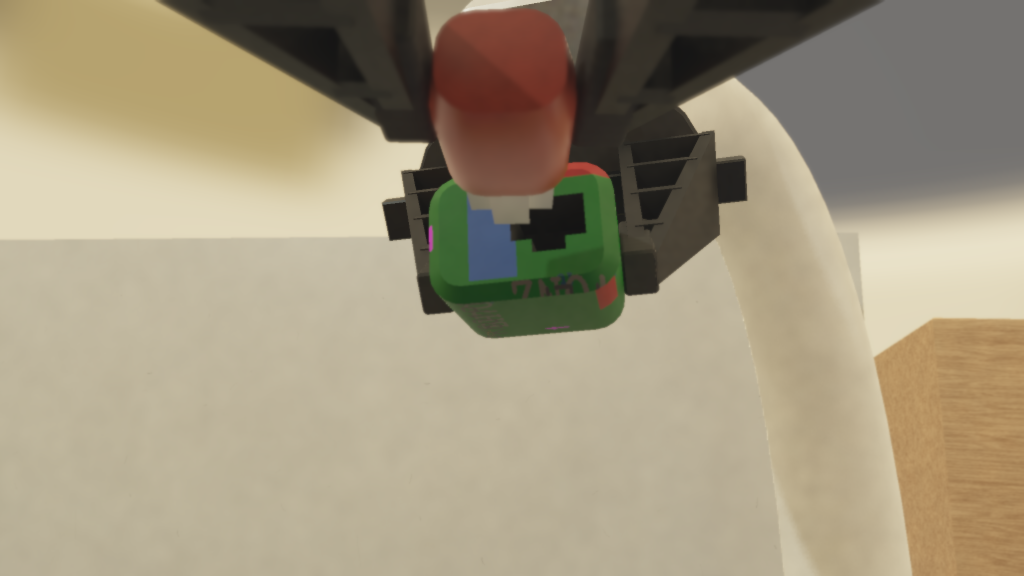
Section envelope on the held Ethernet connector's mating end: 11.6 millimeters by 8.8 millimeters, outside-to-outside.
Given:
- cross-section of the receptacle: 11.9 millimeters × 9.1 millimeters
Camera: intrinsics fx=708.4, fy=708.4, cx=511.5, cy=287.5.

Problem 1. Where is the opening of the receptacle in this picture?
(546, 216)
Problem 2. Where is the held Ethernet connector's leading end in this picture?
(511, 187)
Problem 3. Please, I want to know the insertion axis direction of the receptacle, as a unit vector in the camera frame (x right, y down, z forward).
[0.18, 0.30, 0.94]
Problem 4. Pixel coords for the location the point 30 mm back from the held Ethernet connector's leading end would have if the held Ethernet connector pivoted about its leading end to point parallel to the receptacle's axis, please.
(459, 66)
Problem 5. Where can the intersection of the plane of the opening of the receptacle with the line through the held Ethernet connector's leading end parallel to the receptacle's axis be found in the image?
(523, 214)
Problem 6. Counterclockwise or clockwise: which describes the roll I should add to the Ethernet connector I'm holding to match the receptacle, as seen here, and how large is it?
Counterclockwise, 2.6°.
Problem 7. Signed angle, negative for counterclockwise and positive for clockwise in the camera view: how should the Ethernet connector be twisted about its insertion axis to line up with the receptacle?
-2.6°
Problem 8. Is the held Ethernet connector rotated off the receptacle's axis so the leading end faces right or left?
left
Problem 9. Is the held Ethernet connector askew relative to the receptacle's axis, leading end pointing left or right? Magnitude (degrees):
left, 6.1°
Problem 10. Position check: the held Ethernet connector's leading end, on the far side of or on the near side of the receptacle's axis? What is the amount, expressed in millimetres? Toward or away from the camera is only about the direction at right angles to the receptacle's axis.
far side, 2 mm
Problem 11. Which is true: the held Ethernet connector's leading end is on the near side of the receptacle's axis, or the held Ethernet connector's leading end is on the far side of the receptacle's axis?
far side
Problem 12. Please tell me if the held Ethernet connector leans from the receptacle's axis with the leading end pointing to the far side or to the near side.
far side
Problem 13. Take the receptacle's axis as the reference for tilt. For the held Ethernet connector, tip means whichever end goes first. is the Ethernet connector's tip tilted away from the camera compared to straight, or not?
yes
